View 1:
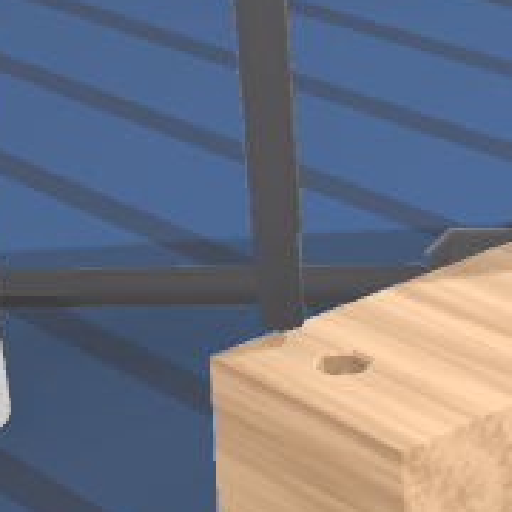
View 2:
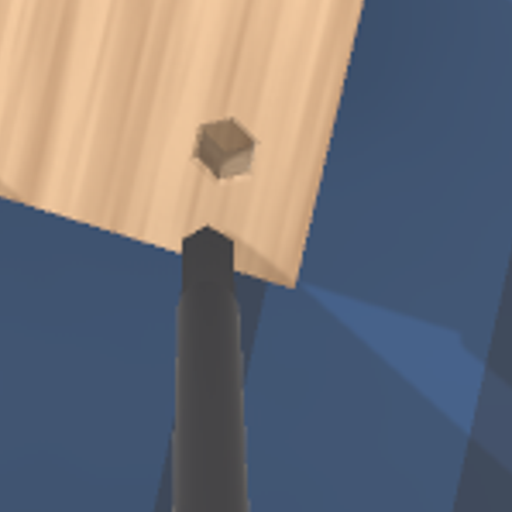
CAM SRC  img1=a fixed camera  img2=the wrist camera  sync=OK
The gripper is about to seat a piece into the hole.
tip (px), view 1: (282, 321)
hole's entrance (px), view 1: (341, 361)
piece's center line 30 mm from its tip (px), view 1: (261, 29)
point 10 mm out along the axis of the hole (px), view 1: (338, 261)
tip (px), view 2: (207, 252)
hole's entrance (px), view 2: (225, 151)
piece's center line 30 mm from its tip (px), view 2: (210, 462)
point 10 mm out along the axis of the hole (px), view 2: (216, 208)
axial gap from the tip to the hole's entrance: 2 mm
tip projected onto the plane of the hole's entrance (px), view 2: (209, 243)
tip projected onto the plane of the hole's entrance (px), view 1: (283, 337)

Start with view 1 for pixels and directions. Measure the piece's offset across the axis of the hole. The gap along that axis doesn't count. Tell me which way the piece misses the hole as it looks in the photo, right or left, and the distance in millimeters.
Left, 5 millimeters

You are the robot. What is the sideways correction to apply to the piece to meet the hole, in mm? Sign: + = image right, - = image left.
+5 mm

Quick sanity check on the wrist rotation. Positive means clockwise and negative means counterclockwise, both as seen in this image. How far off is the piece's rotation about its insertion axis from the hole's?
-14°

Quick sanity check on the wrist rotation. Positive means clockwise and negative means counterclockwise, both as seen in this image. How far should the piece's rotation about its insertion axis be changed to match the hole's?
14°

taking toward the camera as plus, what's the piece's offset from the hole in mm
-6 mm

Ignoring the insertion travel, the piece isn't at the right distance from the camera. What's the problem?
It's too far from the camera.

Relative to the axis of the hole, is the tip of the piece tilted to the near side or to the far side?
far side

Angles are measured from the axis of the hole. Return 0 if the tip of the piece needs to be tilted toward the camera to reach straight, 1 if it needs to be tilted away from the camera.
0

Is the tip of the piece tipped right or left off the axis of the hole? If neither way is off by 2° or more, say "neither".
neither

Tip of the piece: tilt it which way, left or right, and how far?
2° to the left
